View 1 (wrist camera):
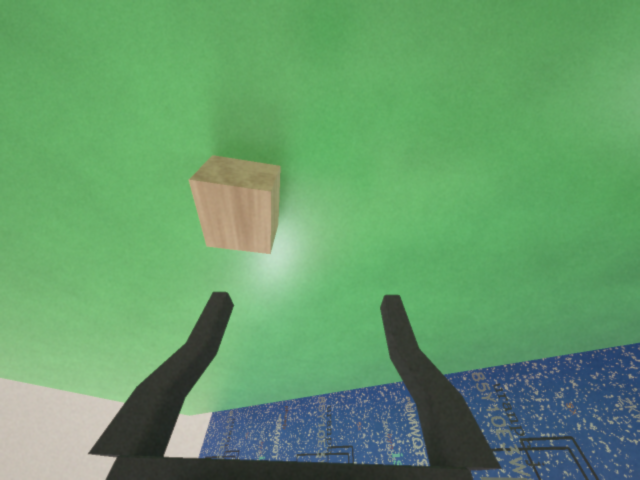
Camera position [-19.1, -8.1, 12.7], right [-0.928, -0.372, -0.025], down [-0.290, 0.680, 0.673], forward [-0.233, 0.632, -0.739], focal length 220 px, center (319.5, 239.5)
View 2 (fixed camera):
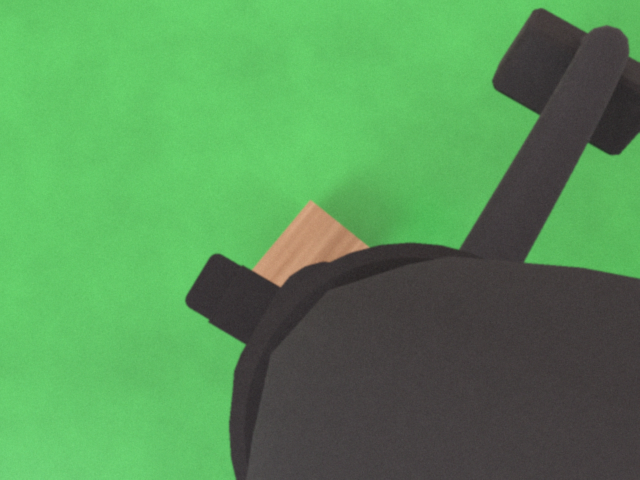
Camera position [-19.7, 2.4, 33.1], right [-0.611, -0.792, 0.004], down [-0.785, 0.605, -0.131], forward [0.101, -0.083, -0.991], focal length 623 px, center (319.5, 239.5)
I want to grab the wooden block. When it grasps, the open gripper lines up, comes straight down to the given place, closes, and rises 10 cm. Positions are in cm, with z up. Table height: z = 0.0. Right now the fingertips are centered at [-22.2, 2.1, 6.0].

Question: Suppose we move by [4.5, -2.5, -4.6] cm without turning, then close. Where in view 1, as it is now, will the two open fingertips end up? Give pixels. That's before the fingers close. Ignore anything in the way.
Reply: [184, 193] and [324, 194]

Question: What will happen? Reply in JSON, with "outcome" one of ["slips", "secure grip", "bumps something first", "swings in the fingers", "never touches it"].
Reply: {"outcome": "secure grip"}

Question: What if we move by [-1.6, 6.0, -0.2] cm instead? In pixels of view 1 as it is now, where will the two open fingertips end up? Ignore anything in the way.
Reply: [245, 341] and [356, 344]

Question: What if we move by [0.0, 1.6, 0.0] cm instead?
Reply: [228, 312] and [366, 314]
